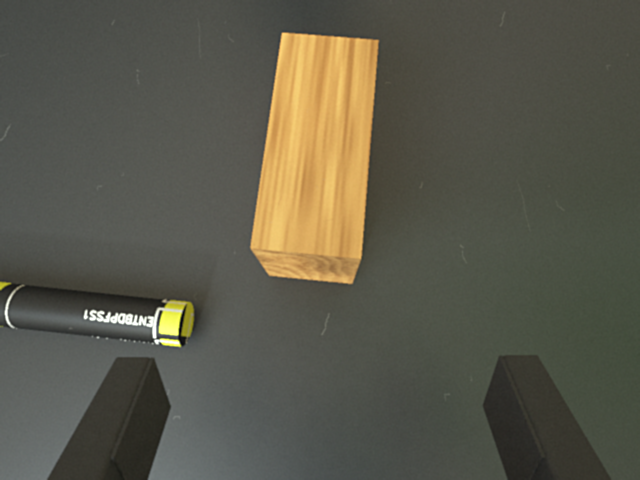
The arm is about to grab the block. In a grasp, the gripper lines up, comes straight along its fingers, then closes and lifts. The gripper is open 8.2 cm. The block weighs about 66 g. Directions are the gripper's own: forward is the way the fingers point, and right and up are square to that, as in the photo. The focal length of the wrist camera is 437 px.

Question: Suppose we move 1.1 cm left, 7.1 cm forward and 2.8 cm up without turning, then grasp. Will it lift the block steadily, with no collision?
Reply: Yes
